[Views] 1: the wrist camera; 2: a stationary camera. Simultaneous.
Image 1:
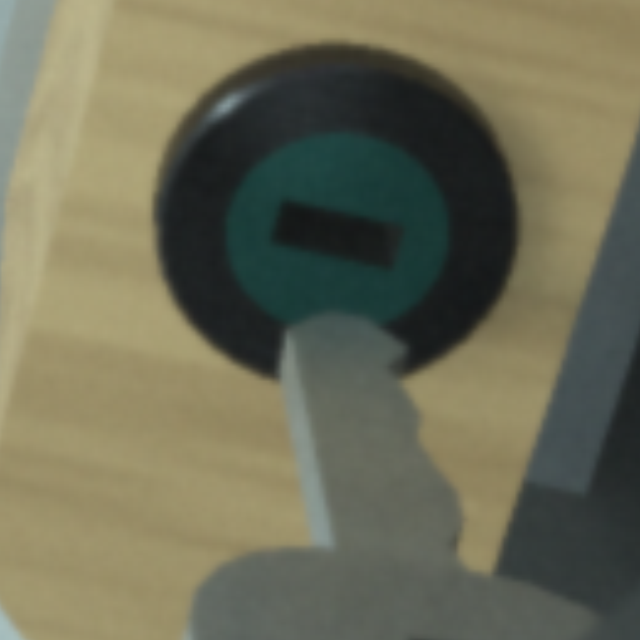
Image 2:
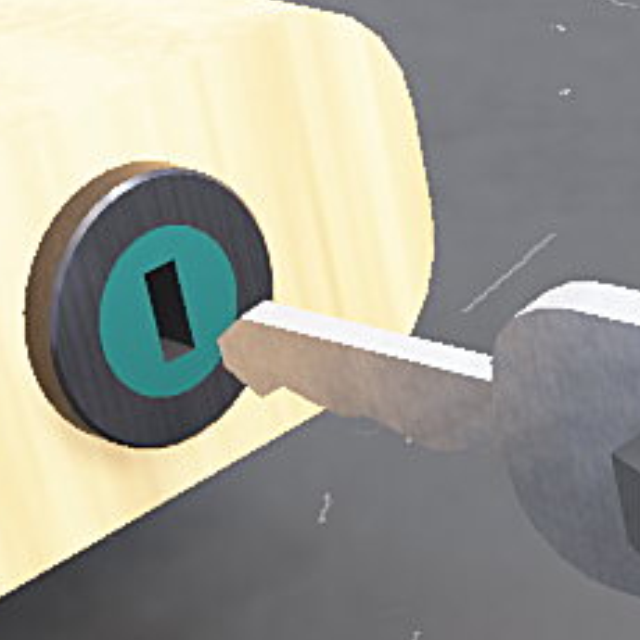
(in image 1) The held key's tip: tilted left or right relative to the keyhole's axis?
Left

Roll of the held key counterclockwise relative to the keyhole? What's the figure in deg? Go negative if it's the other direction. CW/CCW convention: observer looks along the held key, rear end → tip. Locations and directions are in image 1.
3

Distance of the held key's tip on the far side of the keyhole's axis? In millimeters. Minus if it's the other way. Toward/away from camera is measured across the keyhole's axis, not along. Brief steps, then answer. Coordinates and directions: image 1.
Image 1: tip at (341, 336), keyhole at (337, 234)
Image 2: tip at (233, 344), keyhole at (169, 311)
Let g be the gap along the axis, d the offset away from image 1's camera, and s the offset to the right in image 1
s ≈ -0.7 mm
In image 1 it looks 5.5 mm out along the axis: 0.49 g + 0.87 d = 5.5
In image 2 it looks 5.0 mm out along the axis: 0.67 g - 0.37 d + 0.64 s = 5.0
Solving: g = 8.9 mm, d = 1.3 mm
=> 1.3

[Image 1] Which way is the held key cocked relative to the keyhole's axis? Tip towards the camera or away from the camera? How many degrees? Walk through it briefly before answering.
Tip at (341, 336)
20 mm back along its center line: (387, 524)
If it were straight, that would be at (373, 555)
The difference has a component of 27.6 px towards the camera
At about 17.69 px/mm, that's 27.6 / 17.69 = 1.6 mm
Its rear end leans asin(1.6 / 20) = 5° that way, so its tip points away from the camera
=> 5° away
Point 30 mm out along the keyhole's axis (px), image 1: (385, 544)
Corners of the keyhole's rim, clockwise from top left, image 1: (281, 197), (405, 225), (392, 270), (268, 242)
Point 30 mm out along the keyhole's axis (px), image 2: (455, 402)
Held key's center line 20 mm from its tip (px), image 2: (445, 399)
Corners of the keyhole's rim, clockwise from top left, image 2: (142, 274), (173, 258), (195, 348), (165, 364)
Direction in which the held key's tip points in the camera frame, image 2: [-0.85, -0.26, 0.45]
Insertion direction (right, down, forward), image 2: [-0.80, -0.29, 0.52]
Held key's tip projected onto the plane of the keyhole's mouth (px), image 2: (153, 318)
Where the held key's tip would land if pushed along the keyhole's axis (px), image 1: (329, 256)
